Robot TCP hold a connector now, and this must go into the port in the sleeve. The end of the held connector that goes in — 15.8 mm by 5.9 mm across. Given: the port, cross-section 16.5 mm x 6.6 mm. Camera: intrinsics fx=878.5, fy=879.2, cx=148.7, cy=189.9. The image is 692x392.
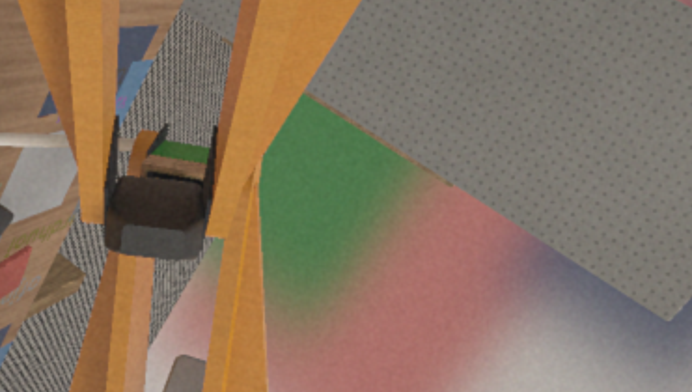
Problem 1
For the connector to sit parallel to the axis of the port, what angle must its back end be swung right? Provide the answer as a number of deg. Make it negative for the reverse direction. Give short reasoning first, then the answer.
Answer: Tip at (158, 190)
30 mm back along its center line: (153, 233)
If it were straight, that would be at (122, 233)
The difference has a component of 30.9 px right
At about 4.91 px/mm, that's 30.9 / 4.91 = 6.3 mm
Its back end leans asin(6.3 / 30) = 12° that way, so its tip points left
=> -12
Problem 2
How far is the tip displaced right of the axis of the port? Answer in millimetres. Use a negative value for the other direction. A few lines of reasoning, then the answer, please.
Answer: Tip at (158, 190), port at (180, 189)
Gap along the axis ≈ 3.0 mm
Pushed straight in, it lands at (161, 187)
Its miss has a component of 18.4 px left
Scale that way ≈ 4.21 px/mm
Offset = 18.4 / 4.21 = 4.4 mm
=> -4.4
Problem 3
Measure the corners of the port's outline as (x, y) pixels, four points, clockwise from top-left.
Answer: (147, 170), (216, 182), (213, 209), (144, 196)
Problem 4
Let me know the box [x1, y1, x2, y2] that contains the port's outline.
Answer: [144, 170, 216, 209]
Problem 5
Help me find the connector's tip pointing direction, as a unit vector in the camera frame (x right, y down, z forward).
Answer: [0.04, -0.28, 0.96]
